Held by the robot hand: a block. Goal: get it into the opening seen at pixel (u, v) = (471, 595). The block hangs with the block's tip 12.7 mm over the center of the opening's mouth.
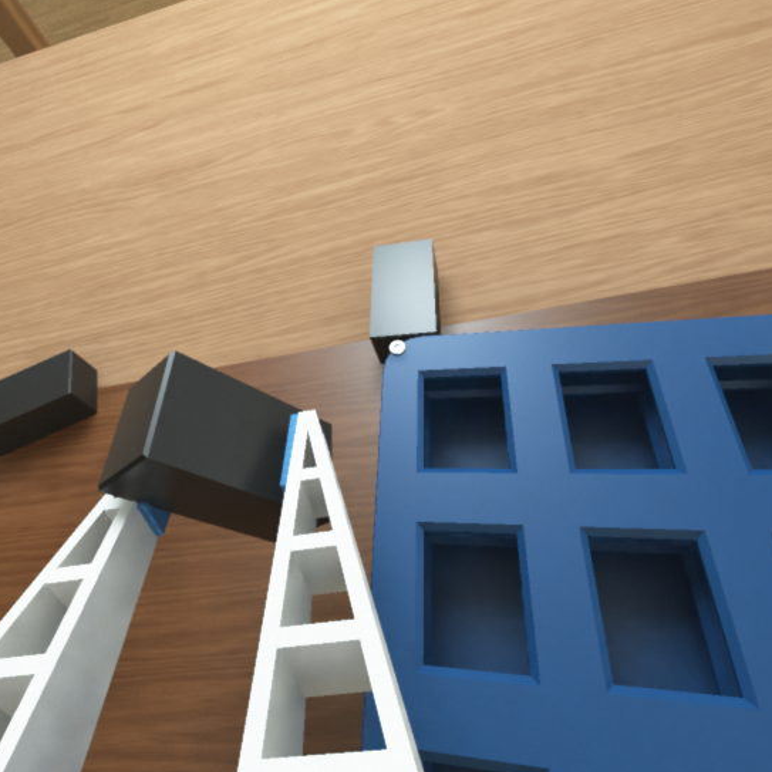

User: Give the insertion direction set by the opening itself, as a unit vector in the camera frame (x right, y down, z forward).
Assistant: [0.26, 0.61, 0.75]

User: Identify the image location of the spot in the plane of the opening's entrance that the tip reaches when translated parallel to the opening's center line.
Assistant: (320, 496)

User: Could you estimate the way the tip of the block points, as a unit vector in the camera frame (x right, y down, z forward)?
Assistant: [0.72, 0.47, 0.51]

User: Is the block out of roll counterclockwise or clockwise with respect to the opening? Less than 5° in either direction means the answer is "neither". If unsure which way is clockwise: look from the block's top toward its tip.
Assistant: counterclockwise

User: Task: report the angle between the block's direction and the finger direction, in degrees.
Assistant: 77

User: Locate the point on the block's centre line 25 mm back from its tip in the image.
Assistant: (242, 458)

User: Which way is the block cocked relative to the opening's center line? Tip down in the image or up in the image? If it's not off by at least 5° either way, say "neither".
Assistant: neither

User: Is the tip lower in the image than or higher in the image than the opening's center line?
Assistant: higher

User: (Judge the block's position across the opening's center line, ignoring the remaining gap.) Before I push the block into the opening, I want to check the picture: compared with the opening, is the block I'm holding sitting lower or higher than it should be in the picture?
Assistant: higher

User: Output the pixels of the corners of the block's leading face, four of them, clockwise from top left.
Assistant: (288, 453), (332, 429), (332, 519), (283, 540)

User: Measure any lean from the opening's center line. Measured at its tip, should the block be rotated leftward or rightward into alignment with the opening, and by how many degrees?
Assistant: Leftward, 31°

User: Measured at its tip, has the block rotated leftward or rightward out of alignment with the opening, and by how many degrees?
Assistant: Rightward, 31°
